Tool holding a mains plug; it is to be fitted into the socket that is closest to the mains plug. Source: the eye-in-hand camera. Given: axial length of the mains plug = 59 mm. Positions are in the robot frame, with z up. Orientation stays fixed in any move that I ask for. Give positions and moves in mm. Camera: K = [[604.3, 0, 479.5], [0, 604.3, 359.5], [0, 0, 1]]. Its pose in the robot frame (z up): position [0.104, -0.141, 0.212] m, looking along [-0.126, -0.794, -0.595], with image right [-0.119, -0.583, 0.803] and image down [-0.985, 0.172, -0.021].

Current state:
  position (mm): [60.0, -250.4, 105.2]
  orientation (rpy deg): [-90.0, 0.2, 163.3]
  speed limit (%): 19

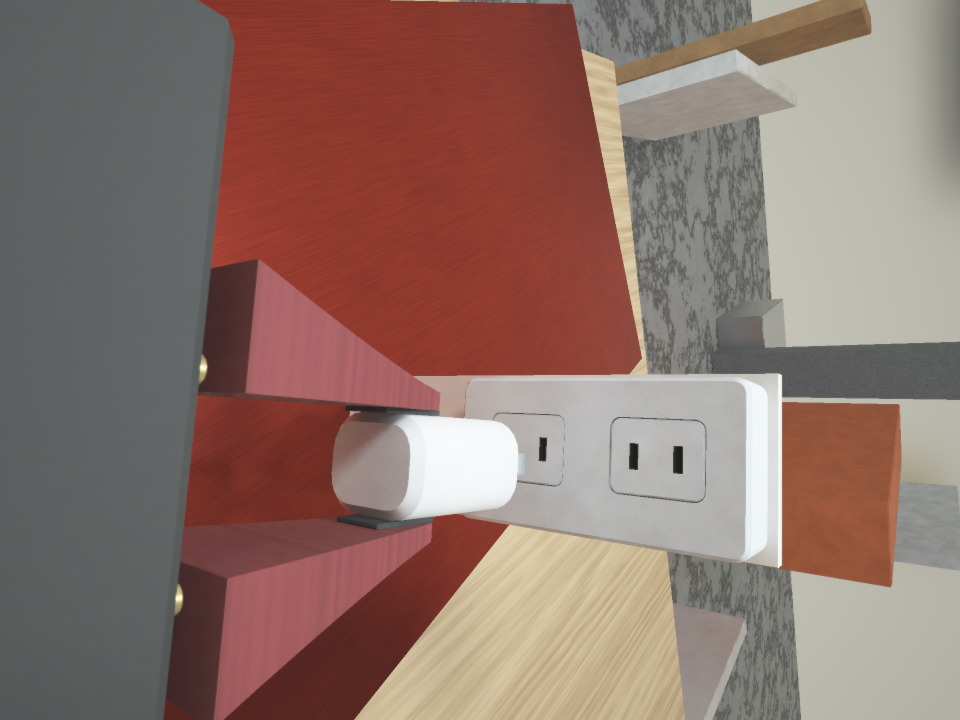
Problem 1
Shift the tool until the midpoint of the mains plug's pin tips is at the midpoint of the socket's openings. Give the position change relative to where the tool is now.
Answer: [2.5, -7.4, 2.8]
